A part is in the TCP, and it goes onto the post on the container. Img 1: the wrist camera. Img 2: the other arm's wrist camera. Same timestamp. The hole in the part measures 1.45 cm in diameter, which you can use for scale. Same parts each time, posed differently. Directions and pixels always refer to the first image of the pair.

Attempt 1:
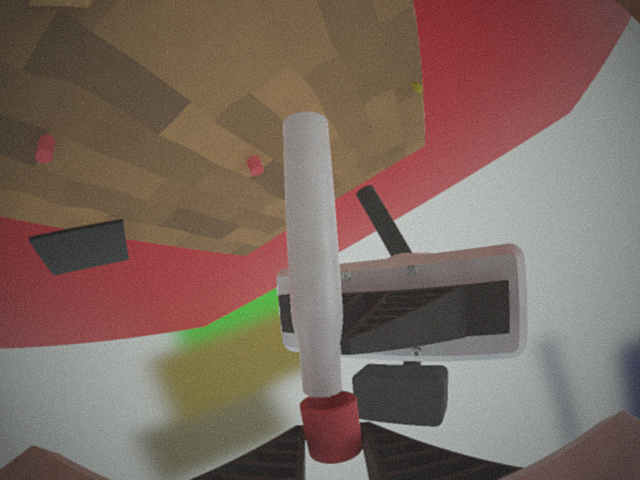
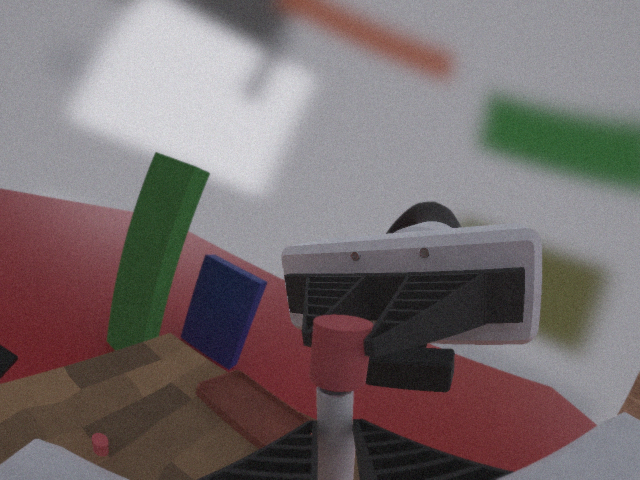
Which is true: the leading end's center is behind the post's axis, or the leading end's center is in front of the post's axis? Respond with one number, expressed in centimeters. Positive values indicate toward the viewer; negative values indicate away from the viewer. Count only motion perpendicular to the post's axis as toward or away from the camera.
-0.08
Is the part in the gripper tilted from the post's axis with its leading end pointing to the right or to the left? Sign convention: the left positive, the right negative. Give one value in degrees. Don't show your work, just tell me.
5
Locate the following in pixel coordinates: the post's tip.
(322, 389)
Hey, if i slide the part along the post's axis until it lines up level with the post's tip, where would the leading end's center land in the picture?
(326, 388)

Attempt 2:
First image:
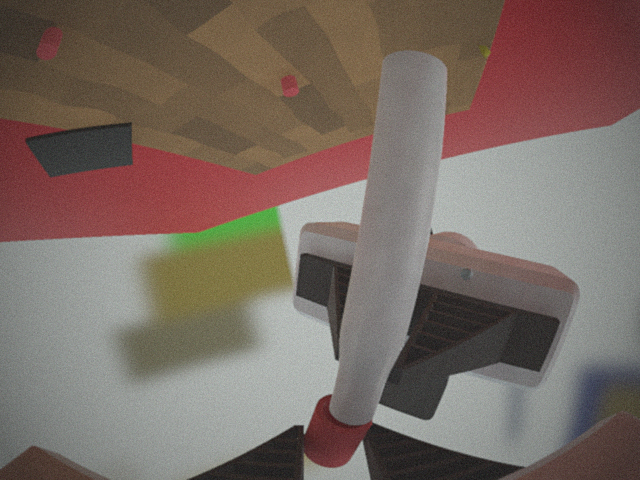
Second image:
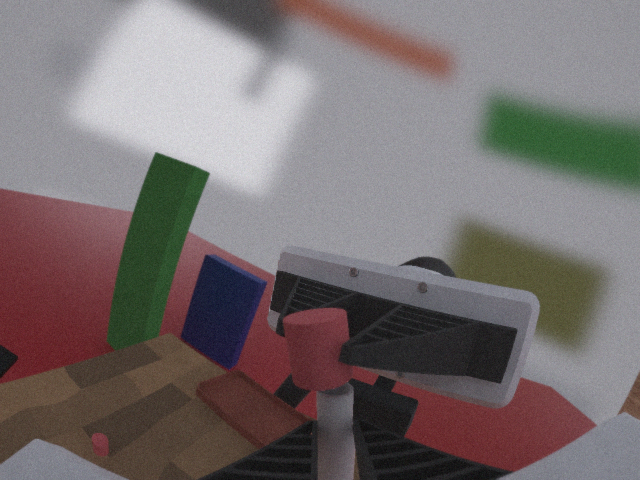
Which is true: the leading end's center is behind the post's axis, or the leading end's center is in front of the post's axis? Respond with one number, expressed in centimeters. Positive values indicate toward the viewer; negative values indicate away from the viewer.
-0.78
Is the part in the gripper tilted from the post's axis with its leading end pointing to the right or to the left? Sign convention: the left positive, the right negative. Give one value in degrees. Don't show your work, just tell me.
-6
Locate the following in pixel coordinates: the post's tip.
(351, 410)
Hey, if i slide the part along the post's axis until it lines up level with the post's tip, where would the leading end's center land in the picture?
(350, 393)

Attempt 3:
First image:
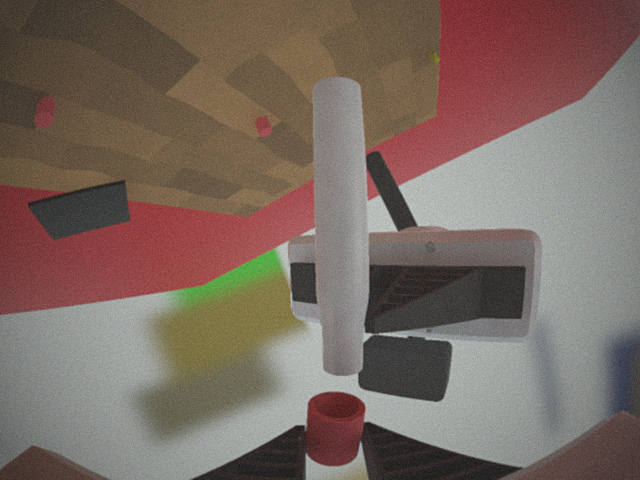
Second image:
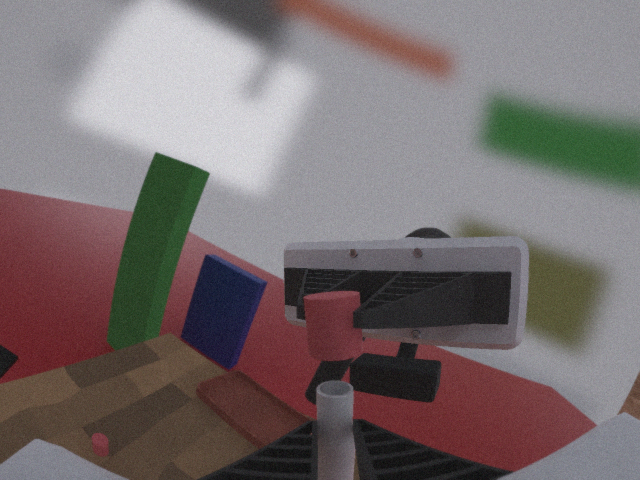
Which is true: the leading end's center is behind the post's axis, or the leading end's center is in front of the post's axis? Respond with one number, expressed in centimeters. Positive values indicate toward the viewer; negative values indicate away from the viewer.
0.45
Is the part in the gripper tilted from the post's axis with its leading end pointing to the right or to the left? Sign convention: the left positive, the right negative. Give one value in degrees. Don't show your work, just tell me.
-5
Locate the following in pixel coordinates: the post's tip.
(342, 367)
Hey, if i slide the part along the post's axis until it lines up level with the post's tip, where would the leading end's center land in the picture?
(336, 373)
